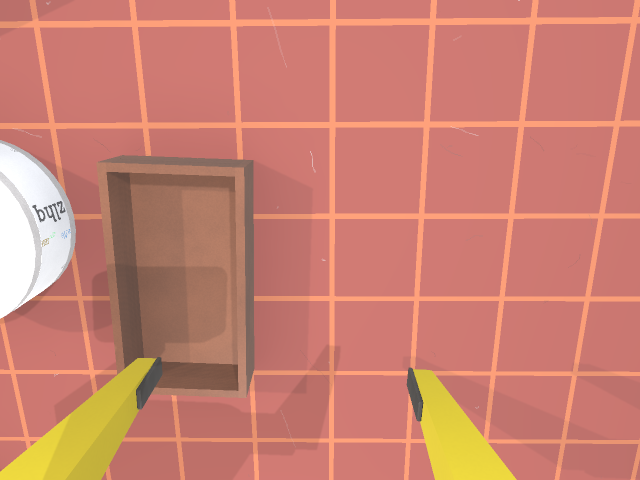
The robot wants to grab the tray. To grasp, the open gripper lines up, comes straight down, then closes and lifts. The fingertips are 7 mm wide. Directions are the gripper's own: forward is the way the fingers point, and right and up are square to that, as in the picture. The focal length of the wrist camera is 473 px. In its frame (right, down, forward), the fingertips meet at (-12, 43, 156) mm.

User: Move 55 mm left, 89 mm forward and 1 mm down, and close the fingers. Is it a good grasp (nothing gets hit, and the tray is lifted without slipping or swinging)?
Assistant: Yes

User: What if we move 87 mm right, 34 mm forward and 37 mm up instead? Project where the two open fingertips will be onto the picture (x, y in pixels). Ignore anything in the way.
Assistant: (418, 239) and (634, 248)

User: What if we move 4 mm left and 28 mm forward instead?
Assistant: (175, 325) and (385, 334)

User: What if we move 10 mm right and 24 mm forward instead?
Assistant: (209, 332) and (422, 341)

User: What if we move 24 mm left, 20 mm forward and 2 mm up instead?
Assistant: (114, 329) and (332, 338)

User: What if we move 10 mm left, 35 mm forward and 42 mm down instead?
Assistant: (172, 408) and (361, 415)

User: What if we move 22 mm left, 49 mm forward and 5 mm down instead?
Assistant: (149, 314) and (336, 322)
